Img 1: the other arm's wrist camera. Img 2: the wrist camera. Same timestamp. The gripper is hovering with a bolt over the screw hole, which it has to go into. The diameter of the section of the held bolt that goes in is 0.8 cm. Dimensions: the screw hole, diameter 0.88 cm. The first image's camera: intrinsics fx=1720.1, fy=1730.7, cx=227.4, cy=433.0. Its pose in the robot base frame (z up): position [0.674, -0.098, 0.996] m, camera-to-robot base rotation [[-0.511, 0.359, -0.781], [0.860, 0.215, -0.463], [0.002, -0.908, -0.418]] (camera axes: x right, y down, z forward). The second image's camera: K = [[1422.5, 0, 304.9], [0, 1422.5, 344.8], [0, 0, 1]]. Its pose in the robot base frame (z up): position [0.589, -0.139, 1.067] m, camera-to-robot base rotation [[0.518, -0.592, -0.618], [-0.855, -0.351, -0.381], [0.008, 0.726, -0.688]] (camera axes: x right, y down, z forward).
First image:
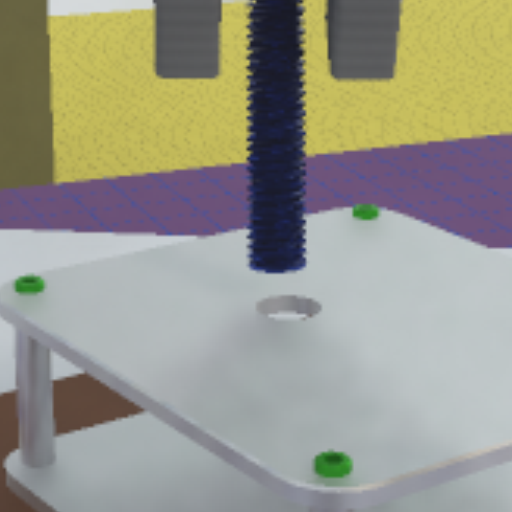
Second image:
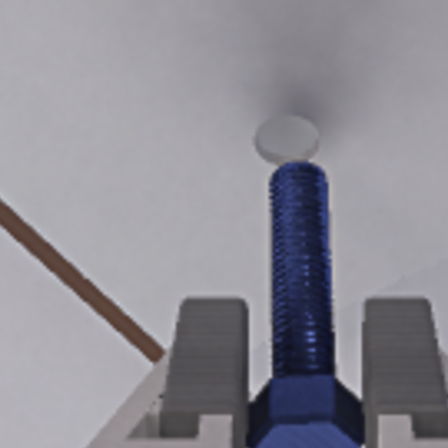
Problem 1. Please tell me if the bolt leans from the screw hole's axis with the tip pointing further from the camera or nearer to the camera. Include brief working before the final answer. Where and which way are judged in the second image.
If it were straight, the bolt would be seen about 40° from end-on
It's seen about 46° from end-on
Its rear end leans 46 - 40 = 6° further from the camera, so its tip points nearer to the camera
So: nearer
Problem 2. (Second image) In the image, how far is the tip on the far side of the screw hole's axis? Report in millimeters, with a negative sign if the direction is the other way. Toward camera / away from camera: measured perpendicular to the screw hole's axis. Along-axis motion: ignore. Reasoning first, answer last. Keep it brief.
The second image: tip at [298, 180], screw hole at [287, 141]
The first image: tip at [276, 266], screw hole at [288, 307]
Let g be the gap along the axis, d the offset away from the second image's camera, and s the offset to the right in the second image
s ≈ 1.6 mm
In the second image it looks 5.1 mm out along the axis: 0.62 g + 0.78 d - 0.01 s = 5.1
In the first image it looks 5.3 mm out along the axis: 0.94 g + 0.35 d - 0.02 s = 5.3
Solving: g = 4.6 mm, d = 2.9 mm
So: 2.9
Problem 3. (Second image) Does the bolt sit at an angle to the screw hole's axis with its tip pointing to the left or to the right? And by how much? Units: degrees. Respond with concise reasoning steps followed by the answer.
Tip at [298, 180]
30 mm back along its center line: [303, 362]
If it were straight, that would be at [300, 343]
The difference has a component of 3.6 px to the right
At about 8.38 px/mm, that's 3.6 / 8.38 = 0.4 mm
Its rear end leans asin(0.4 / 30) = 1° that way, so its tip points to the left
So: 1 degree left
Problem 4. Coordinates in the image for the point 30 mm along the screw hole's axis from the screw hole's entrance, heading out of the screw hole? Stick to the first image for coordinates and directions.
[292, 80]
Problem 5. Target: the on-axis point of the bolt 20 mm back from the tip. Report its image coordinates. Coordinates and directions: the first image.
[276, 113]
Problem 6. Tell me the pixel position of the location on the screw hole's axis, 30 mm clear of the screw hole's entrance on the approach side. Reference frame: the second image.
[286, 299]
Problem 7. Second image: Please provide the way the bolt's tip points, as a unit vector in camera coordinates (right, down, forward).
[-0.02, -0.80, 0.60]
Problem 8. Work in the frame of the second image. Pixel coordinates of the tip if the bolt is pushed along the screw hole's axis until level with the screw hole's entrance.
[298, 157]
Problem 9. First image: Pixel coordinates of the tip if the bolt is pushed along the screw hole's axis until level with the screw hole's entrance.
[276, 299]
